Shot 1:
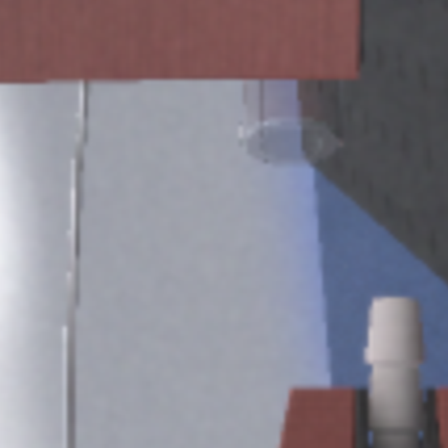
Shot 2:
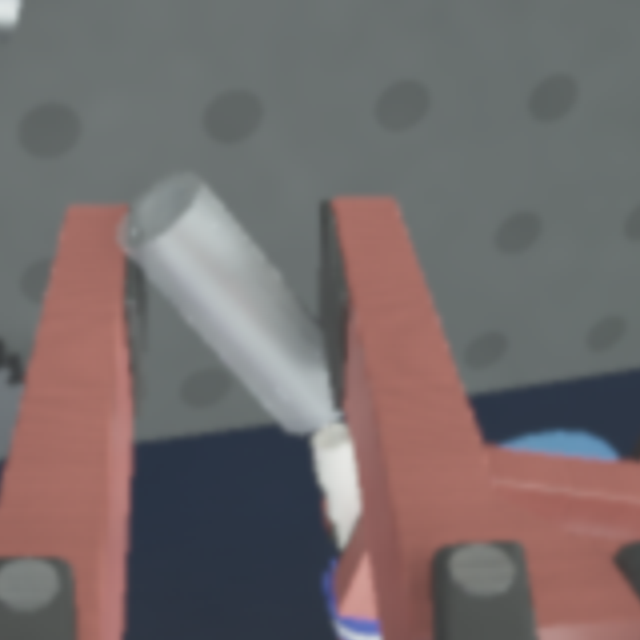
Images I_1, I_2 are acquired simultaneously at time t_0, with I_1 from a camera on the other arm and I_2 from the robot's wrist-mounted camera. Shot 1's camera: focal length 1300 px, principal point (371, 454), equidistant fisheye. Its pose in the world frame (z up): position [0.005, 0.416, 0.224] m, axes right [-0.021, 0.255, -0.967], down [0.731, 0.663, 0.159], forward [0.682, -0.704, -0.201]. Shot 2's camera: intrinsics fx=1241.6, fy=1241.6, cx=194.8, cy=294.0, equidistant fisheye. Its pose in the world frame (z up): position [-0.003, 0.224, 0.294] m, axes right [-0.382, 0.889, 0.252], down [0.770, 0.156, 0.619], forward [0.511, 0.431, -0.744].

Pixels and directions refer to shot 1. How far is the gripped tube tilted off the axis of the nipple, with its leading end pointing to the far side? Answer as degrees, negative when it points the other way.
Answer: -19
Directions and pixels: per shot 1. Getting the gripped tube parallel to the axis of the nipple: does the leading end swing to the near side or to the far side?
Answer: Far side
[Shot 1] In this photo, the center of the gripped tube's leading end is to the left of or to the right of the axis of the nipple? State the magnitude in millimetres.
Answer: 10.9 mm left
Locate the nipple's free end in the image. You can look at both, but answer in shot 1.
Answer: (395, 299)
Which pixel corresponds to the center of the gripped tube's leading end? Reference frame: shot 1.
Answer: (291, 144)
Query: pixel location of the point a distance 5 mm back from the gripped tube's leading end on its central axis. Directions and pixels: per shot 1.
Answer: (291, 103)
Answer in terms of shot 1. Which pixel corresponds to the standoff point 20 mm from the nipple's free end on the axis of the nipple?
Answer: (395, 110)
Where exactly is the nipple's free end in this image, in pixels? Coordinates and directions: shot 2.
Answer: (332, 437)
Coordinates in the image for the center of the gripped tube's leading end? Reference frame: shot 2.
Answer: (320, 397)
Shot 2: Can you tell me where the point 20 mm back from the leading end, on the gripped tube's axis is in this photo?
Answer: (220, 281)
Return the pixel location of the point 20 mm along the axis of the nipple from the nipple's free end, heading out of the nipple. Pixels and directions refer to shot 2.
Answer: (297, 317)
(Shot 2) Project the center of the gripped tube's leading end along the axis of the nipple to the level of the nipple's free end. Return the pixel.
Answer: (348, 495)
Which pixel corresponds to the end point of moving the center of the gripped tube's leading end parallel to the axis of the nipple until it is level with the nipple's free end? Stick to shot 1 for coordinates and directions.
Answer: (291, 298)
